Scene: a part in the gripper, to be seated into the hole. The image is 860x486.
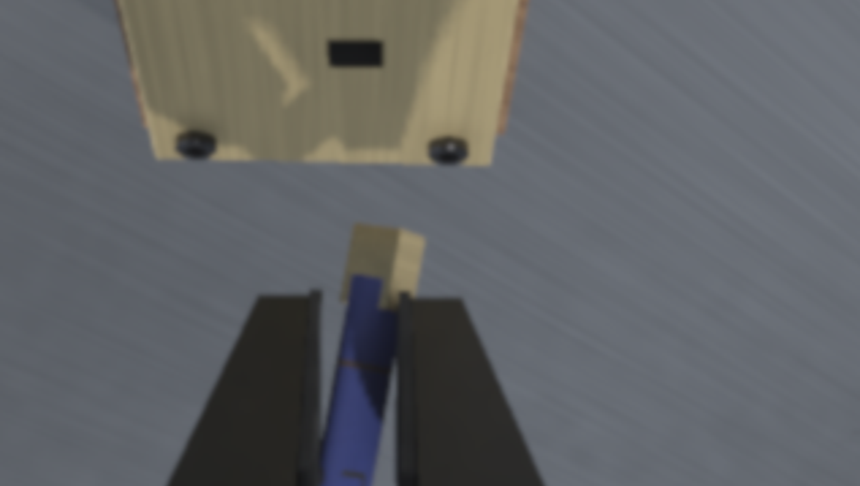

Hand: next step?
Swing the part's back end 9 deg to the right and 18 deg toward the viewer, pivoting on its tip. Twist it 27 deg clockwise, as seen from its back end. Shift the part 4.0 mm to the left. Then guide it straight in.

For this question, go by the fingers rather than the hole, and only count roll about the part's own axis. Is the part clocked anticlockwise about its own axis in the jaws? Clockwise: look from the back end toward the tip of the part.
Yes
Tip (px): [389, 229]
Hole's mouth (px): [355, 53]
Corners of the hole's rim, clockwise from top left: [327, 38], [384, 40], [383, 68], [327, 67]
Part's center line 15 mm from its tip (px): [364, 371]
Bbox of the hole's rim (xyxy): [327, 38, 384, 68]
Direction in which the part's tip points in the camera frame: [0.18, -0.98, 0.04]
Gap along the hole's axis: 20.7 mm
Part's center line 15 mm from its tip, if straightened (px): [387, 365]
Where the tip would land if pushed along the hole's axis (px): [392, 55]
